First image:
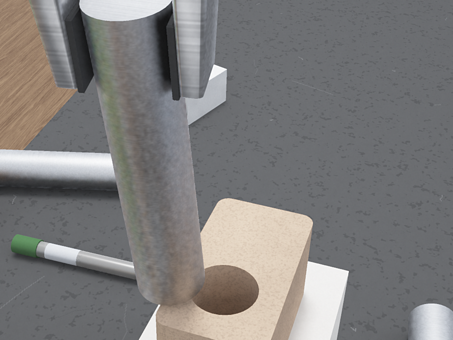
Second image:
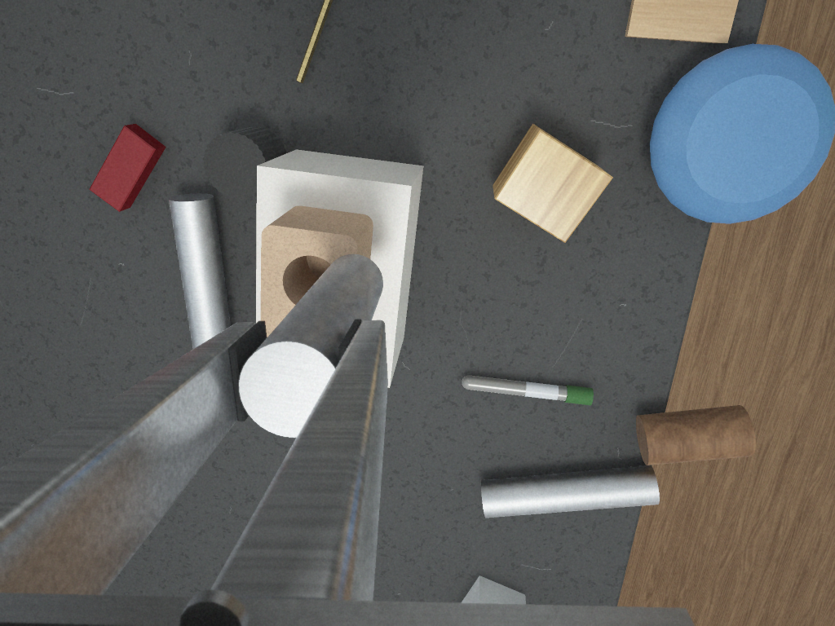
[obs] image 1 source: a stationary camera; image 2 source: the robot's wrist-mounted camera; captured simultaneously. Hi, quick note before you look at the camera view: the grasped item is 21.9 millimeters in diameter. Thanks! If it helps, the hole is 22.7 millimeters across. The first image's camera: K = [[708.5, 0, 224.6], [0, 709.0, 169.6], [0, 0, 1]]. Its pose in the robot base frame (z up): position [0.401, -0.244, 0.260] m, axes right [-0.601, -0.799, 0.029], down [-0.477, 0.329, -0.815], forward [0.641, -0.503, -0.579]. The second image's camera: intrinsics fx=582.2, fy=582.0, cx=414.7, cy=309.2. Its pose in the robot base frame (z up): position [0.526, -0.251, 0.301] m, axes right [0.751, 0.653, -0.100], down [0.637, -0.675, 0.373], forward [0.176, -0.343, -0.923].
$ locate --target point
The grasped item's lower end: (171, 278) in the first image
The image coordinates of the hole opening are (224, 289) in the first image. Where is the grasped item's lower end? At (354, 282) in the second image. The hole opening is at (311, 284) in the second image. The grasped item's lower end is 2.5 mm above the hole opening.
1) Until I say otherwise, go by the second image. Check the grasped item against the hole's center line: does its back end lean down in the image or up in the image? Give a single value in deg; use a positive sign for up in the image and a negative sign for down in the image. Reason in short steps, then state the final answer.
Tip at (354, 282)
50 mm back along its center line: (330, 322)
If it were straight, that would be at (320, 338)
The difference has a component of 16.4 px up in the image
At about 3.13 px/mm, that's 16.4 / 3.13 = 5.2 mm
Its back end leans asin(5.2 / 50) = 6° that way, so its tip points down in the image
Answer: +6
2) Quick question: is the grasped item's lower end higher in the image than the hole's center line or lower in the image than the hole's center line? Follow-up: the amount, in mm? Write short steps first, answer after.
Tip at (354, 282), hole at (311, 284)
Gap along the axis ≈ 2.5 mm
Pushed straight in, it lands at (355, 280)
Its miss has a component of 4.9 px up in the image
Scale that way ≈ 2.49 px/mm
Offset = 4.9 / 2.49 = 2.0 mm
Answer: higher, 2.0 mm
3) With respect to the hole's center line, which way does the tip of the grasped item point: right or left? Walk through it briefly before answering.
Tip at (354, 282)
50 mm back along its center line: (330, 322)
If it were straight, that would be at (320, 338)
The difference has a component of 10.7 px right
At about 3.36 px/mm, that's 10.7 / 3.36 = 3.2 mm
Its back end leans asin(3.2 / 50) = 4° that way, so its tip points left
Answer: left
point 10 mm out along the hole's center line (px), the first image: (224, 266)
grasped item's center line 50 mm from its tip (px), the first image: (152, 159)
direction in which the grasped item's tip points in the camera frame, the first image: [0.06, 0.76, 0.65]
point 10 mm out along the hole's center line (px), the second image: (304, 293)
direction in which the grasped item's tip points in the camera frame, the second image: [0.04, -0.27, 0.96]
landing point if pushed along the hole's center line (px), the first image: (171, 284)
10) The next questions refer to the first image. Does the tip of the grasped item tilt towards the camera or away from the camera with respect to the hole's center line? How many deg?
away, 5°
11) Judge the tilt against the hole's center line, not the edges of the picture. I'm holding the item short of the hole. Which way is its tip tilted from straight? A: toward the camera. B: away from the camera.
B
